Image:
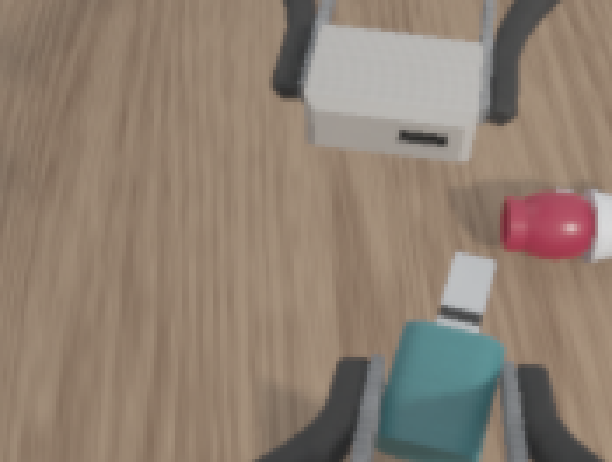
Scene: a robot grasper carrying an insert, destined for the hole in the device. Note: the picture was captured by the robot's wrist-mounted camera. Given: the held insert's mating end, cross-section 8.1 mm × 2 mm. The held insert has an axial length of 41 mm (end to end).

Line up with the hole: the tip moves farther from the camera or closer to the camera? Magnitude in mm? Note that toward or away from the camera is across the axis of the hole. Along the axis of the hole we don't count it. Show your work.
Tip at x=475, y=258, hole at x=422, y=138
Gap along the axis ≈ 21.1 mm
Pushed straight in, it lands at x=480, y=171
Its miss has a component of 28.3 px farther from the camera
Scale that way ≈ 2.97 px/mm
Offset = 28.3 / 2.97 = 9.5 mm
Answer: Closer, 9.5 mm

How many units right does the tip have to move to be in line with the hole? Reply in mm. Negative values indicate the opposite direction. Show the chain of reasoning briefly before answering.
Tip at x=475, y=258, hole at x=422, y=138
Gap along the axis ≈ 21.1 mm
Pushed straight in, it lands at x=480, y=171
Its miss has a component of 61.2 px right
Scale that way ≈ 4.88 px/mm
Offset = 61.2 / 4.88 = 12.5 mm
Answer: -12.5

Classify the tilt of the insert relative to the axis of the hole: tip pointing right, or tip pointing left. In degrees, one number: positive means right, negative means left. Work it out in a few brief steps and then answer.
Tip at x=475, y=258
30 mm back along its center line: x=438, y=398
If it were straight, that would be at x=467, y=402
The difference has a component of 29.2 px left
At about 5.61 px/mm, that's 29.2 / 5.61 = 5.2 mm
Its tail end leans asin(5.2 / 30) = 10° that way, so its tip points right
Answer: 10
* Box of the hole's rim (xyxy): [399, 130, 446, 145]
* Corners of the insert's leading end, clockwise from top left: x=456, y=251, x=495, y=260, x=494, y=265, x=456, y=256
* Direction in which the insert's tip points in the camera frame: [0.20, -0.78, 0.59]
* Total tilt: 10°
